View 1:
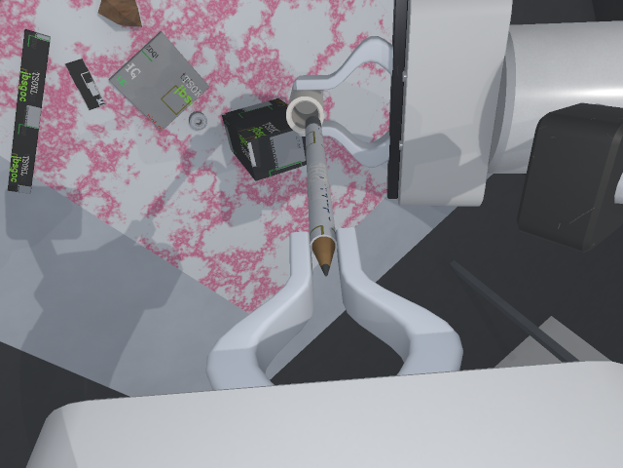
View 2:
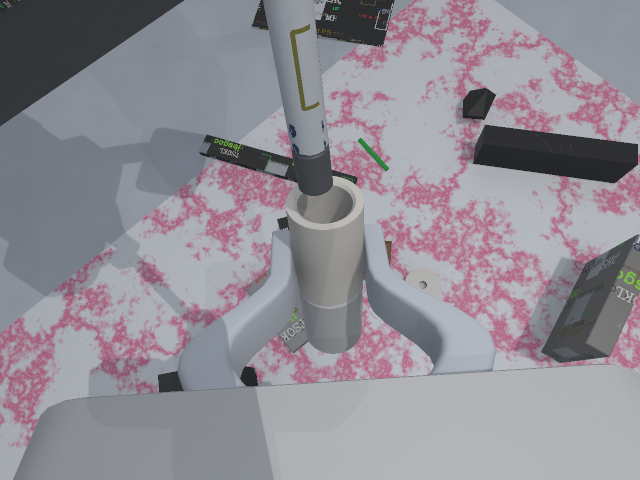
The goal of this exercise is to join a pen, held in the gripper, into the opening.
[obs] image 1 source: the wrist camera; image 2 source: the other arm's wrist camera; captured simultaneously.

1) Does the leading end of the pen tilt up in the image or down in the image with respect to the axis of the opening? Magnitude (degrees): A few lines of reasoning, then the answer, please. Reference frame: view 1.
Leading end at (312, 123)
50 mm back along its center line: (316, 163)
If it were straight, that would be at (311, 158)
The difference has a component of 5.3 px down in the image
At about 2.43 px/mm, that's 5.3 / 2.43 = 2.2 mm
Its tail end leans asin(2.2 / 50) = 3° that way, so its leading end points up in the image
=> 3 degrees up
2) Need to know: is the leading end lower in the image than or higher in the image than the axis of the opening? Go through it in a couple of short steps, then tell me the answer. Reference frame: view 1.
Leading end at (312, 123), opening at (305, 115)
Gap along the axis ≈ 8.3 mm
Pushed straight in, it lands at (313, 118)
Its miss has a component of 3.0 px down in the image
Scale that way ≈ 1.99 px/mm
Offset = 3.0 / 1.99 = 1.5 mm
=> lower
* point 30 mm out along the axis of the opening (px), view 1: (303, 133)
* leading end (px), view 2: (316, 186)
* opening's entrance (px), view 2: (324, 201)
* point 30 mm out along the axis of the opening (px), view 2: (316, 88)
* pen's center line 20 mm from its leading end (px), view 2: (304, 110)
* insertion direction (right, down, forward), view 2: [0.06, 0.67, 0.74]
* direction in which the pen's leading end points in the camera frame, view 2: [0.10, 0.64, 0.76]
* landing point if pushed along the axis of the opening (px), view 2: (318, 213)
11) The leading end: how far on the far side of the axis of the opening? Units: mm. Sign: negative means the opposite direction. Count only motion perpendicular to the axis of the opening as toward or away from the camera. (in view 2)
-3.9
